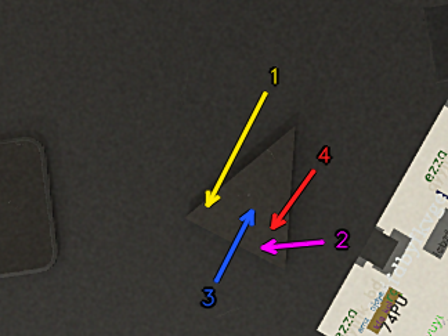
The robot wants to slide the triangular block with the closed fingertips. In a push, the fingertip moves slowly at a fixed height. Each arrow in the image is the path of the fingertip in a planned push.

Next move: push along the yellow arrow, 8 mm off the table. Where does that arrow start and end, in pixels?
From [265, 93] to [207, 204]

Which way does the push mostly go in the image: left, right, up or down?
down

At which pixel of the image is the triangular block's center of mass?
[255, 204]

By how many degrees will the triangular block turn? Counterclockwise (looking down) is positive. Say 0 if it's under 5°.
13
